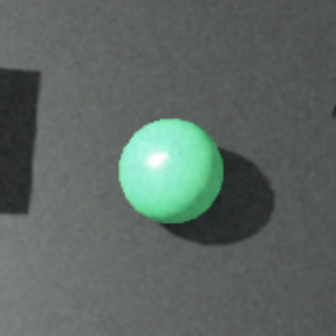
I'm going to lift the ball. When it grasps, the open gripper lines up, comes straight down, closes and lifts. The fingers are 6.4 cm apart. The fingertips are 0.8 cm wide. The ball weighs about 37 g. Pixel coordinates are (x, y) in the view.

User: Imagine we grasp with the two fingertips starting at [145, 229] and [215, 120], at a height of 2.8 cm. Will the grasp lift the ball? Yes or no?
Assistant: Yes
